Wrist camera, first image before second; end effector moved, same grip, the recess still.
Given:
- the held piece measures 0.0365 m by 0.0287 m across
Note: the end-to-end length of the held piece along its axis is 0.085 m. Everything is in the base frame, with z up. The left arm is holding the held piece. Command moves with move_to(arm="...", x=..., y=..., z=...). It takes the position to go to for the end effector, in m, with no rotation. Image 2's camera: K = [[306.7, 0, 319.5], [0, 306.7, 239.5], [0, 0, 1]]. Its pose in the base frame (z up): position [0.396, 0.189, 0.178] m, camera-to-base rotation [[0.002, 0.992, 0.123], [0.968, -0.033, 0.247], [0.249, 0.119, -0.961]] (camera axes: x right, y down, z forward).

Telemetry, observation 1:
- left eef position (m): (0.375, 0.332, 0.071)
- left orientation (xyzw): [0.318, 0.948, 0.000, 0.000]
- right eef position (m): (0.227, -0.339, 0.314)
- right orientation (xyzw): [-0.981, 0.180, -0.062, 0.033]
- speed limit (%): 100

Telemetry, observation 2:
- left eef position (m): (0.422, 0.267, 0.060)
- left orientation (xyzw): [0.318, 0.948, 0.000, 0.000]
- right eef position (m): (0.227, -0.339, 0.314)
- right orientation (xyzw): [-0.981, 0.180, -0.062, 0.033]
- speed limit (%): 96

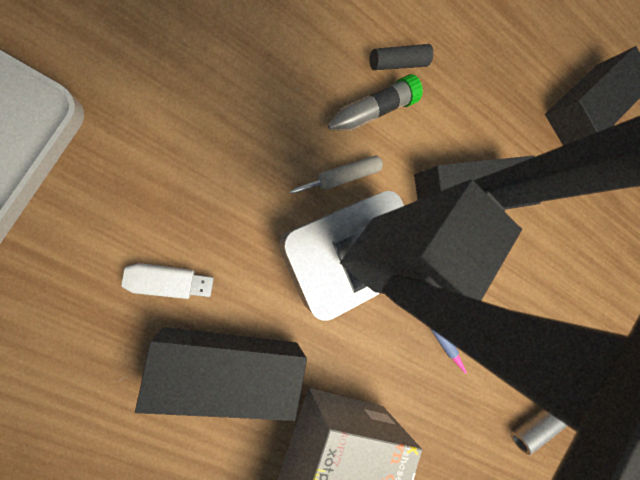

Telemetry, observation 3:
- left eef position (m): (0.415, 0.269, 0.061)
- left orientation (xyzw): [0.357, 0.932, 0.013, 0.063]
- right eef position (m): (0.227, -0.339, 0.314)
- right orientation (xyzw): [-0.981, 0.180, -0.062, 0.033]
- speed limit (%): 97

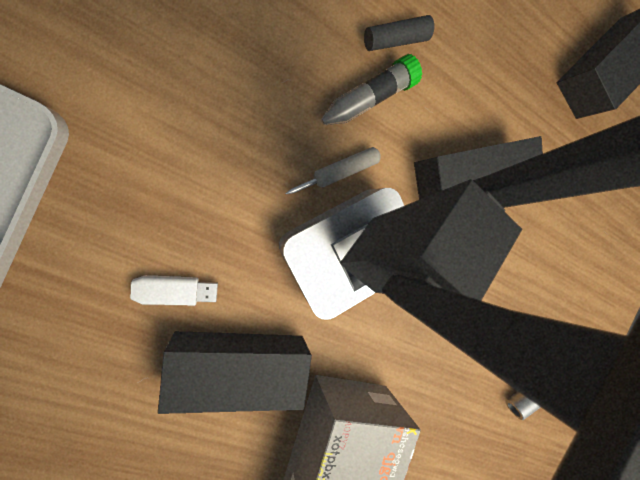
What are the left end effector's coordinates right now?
(0.415, 0.269, 0.061)

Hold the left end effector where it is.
move_to(arm="left", x=0.415, y=0.269, z=0.061)
